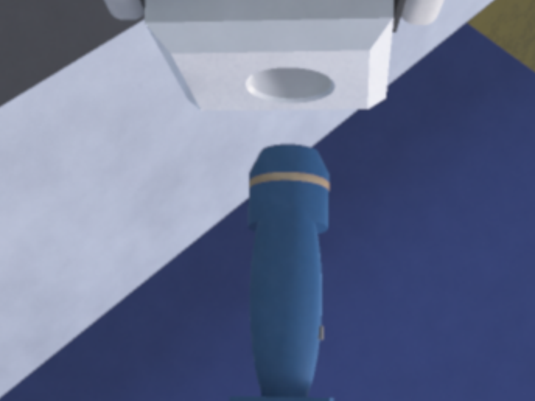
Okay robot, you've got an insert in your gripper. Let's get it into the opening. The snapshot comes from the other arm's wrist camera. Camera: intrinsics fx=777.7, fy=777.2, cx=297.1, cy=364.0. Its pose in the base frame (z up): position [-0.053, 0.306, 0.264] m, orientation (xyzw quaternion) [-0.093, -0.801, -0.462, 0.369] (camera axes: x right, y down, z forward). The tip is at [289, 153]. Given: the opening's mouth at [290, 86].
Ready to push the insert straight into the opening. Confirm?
Yes. It's lined up and straight, so slide it straight in.
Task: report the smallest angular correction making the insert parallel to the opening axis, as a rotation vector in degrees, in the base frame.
[0, 0, 0]
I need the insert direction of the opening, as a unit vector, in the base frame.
[-0.52, -0.52, -0.67]
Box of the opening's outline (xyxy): [249, 69, 331, 101]
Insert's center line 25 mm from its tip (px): [285, 385]
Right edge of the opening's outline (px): [331, 87]
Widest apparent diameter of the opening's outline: 82 px
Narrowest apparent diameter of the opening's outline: 33 px
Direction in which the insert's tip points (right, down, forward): [0.02, -1.00, 0.04]
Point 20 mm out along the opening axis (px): [287, 270]
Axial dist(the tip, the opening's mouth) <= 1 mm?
No
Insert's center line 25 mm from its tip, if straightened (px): [285, 385]
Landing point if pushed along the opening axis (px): [290, 86]
